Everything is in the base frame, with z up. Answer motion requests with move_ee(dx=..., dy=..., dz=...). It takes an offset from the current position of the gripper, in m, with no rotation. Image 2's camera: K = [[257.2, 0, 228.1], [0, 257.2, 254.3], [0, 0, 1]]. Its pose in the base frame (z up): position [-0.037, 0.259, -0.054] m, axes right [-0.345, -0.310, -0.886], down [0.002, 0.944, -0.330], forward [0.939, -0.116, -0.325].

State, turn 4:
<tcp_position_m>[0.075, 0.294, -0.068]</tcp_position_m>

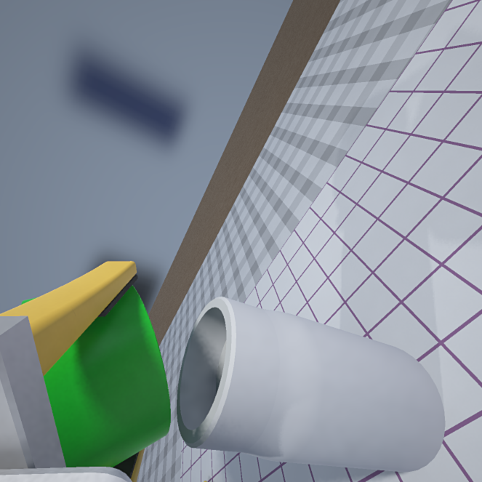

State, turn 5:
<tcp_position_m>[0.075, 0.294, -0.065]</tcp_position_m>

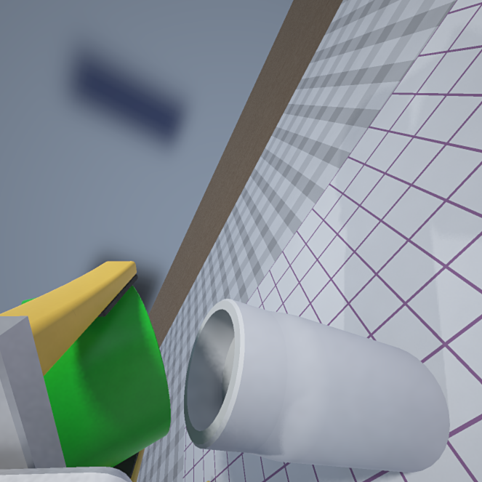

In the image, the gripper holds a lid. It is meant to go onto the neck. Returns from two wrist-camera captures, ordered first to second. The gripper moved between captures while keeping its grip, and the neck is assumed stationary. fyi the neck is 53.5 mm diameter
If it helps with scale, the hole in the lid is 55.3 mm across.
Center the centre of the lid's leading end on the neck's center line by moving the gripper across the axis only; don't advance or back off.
move_ee(dx=-0.008, dy=-0.004, dz=0.000)

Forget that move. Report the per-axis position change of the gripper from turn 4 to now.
[0.000, 0.000, 0.003]
